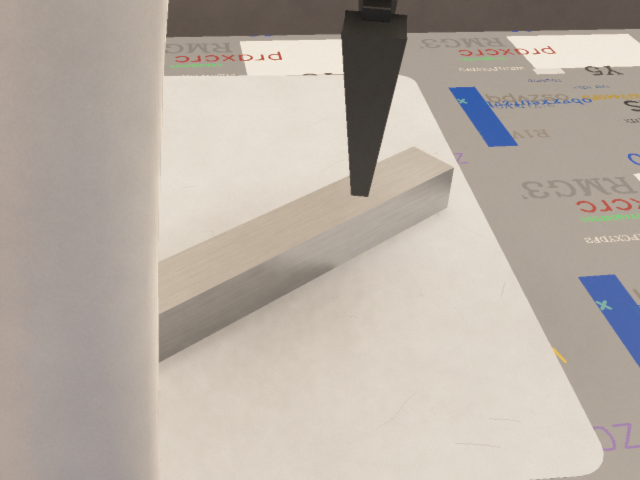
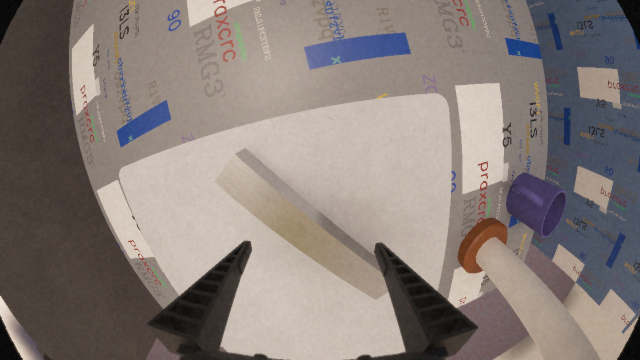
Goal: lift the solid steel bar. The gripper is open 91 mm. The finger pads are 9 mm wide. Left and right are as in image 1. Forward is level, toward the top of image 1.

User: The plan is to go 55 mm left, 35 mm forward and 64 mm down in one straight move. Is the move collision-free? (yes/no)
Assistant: no
